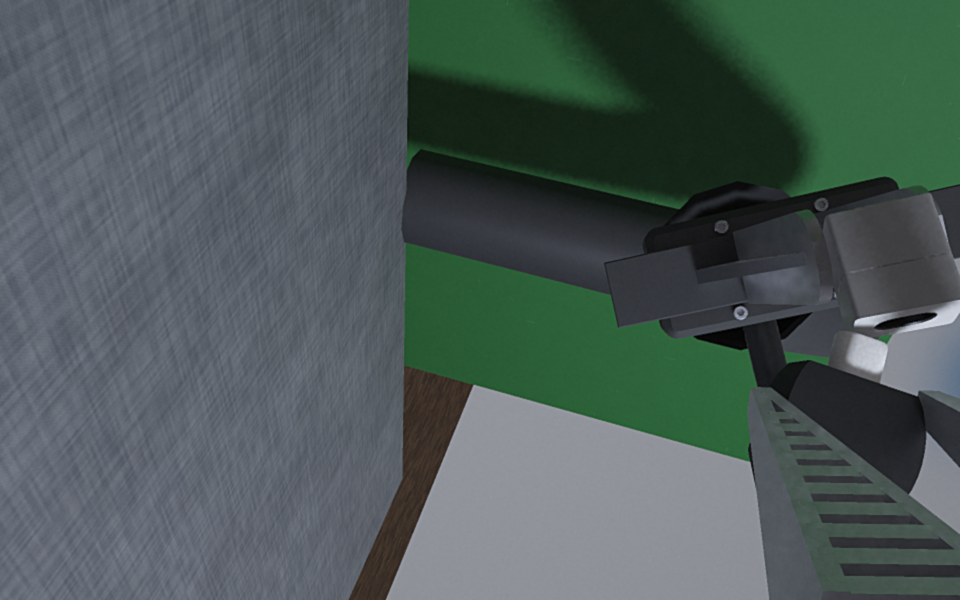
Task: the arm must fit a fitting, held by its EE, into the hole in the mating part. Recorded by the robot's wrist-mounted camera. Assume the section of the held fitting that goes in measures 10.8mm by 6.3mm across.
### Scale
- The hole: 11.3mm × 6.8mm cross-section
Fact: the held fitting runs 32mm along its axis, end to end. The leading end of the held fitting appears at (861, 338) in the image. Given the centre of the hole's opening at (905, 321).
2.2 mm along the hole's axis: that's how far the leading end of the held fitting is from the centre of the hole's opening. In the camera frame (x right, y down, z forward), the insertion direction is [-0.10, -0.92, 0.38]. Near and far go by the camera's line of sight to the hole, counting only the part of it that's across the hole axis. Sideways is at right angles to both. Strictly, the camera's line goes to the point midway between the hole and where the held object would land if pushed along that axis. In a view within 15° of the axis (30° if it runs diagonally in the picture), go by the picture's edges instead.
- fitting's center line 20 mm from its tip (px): (840, 431)
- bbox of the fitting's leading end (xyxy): [836, 331, 887, 346]
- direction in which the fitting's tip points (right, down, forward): [0.30, -0.94, 0.17]
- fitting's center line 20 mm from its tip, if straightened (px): (889, 433)
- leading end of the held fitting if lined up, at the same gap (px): (908, 331)
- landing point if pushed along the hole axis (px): (858, 329)
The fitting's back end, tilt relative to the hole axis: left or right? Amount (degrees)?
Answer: left, 26.0°
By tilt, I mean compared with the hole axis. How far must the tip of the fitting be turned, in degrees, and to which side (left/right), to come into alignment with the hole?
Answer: 26.0 degrees, left
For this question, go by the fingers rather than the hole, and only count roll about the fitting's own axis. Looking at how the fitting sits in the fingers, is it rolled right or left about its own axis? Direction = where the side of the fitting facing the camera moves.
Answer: right
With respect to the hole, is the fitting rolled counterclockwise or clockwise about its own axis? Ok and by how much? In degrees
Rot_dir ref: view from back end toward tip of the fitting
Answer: clockwise, 26.9°
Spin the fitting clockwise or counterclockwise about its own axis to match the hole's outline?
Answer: counterclockwise
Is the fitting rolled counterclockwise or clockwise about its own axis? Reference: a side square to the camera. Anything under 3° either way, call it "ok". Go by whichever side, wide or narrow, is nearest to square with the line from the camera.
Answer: clockwise
